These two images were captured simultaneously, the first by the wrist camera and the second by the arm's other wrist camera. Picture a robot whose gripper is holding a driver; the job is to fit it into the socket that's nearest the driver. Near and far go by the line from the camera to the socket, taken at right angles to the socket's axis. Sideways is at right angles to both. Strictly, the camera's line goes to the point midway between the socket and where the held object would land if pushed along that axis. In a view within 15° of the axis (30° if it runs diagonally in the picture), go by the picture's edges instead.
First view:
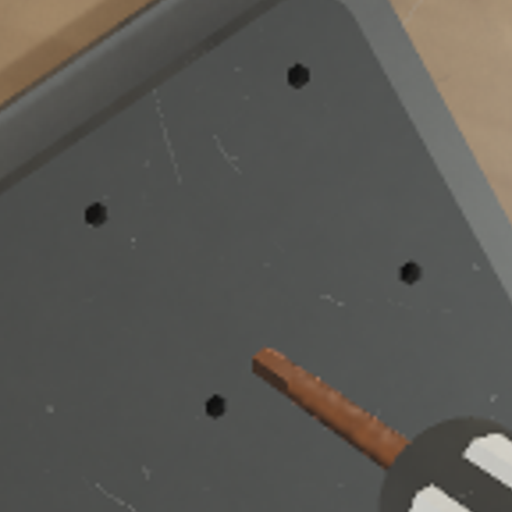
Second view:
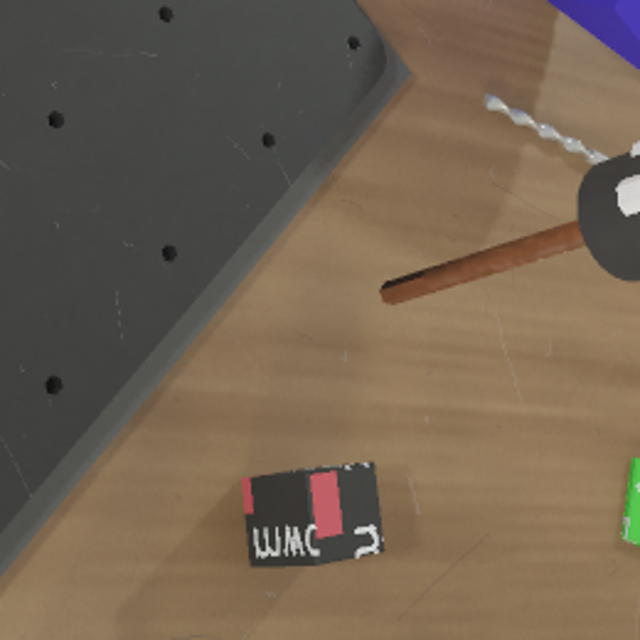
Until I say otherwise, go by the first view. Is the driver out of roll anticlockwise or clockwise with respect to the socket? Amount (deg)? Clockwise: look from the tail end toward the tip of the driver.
Hard to tell from this view: somewhere between 8 degrees clockwise and 25 degrees anticlockwise. A closer look or another angle would help.
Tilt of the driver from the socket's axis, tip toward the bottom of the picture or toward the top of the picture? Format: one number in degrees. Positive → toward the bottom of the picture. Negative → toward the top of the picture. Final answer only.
-2
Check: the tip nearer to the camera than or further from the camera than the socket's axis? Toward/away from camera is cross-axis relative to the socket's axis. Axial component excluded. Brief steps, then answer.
The first view: tip at [265, 362], socket at [96, 214]
The second view: tip at [388, 293], socket at [53, 385]
Let g be the gap along the axis, d the offset away from the first view's camera, and s the offset downward in the first view
s ≈ 4.6 mm
In the first view it looks 21.6 mm out along the axis: 0.28 g + 0.96 d - 0.03 s = 21.6
In the second view it looks 44.0 mm out along the axis: 0.46 g - 0.78 d + 0.42 s = 44.0
Solving: g = 86.9 mm, d = -2.7 mm
=> Nearer
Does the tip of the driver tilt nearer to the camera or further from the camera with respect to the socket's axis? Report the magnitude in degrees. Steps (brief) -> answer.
If it were straight, the driver would be seen about 22° from end-on
It's seen about 25° from end-on
Its tail end leans 25 - 22 = 3° further from the camera, so its tip points nearer to the camera
=> 3 degrees nearer
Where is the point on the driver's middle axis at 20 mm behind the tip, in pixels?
[343, 417]
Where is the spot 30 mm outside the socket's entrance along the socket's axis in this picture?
[156, 247]
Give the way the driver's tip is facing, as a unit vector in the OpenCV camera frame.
[-0.23, -0.33, 0.92]
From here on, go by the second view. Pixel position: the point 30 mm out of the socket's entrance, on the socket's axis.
[144, 366]
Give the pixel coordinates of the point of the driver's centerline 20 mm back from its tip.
[484, 263]
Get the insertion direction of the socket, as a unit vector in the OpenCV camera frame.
[-0.63, 0.28, 0.72]
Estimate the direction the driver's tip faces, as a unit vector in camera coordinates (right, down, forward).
[-0.59, 0.33, 0.73]
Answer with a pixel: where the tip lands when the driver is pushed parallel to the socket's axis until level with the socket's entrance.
[74, 363]
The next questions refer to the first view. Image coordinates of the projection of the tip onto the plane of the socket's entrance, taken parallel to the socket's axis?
[64, 235]
